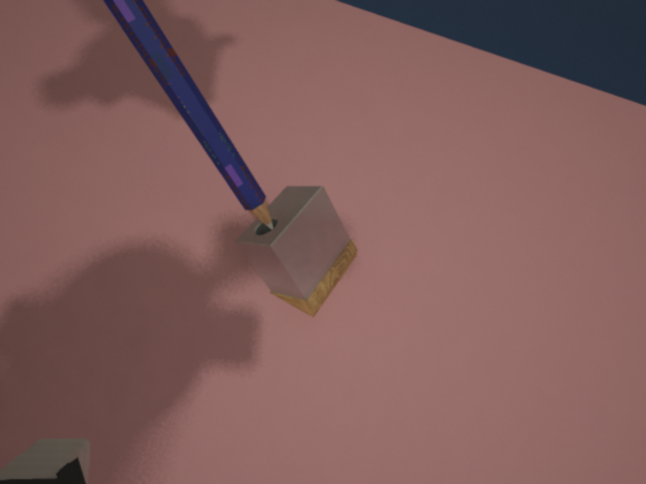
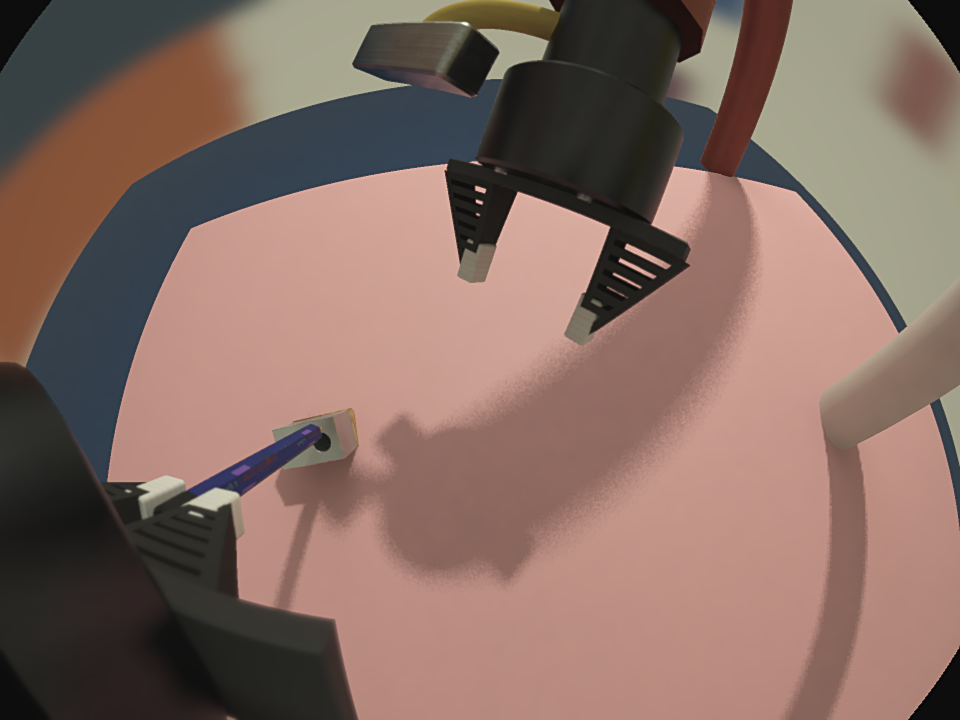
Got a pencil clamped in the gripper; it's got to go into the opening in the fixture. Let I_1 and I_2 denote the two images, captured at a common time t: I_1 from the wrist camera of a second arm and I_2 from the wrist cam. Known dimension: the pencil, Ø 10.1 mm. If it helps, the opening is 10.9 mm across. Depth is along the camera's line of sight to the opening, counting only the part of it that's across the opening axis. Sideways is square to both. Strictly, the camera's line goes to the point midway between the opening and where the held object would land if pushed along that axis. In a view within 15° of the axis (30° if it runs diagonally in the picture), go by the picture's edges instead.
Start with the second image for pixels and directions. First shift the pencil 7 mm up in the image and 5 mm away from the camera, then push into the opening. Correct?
Not yet. That move goes the wrong way. Shift the pencil 7 mm down in the image and 5 mm away from the camera. Then guide it straight in.
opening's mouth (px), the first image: [266, 226]
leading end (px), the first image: [272, 228]
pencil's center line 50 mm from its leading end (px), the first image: [202, 121]
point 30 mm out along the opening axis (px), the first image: [229, 169]
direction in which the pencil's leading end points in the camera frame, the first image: [0.42, 0.74, 0.52]
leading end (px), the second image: [321, 428]
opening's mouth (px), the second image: [321, 442]
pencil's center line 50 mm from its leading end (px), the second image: [284, 450]
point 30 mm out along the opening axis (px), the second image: [302, 454]
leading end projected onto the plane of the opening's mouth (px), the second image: [322, 427]
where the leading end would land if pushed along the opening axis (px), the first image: [274, 231]
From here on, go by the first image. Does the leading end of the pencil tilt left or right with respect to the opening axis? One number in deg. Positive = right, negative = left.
0
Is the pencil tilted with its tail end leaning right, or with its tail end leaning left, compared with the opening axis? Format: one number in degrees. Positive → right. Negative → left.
0
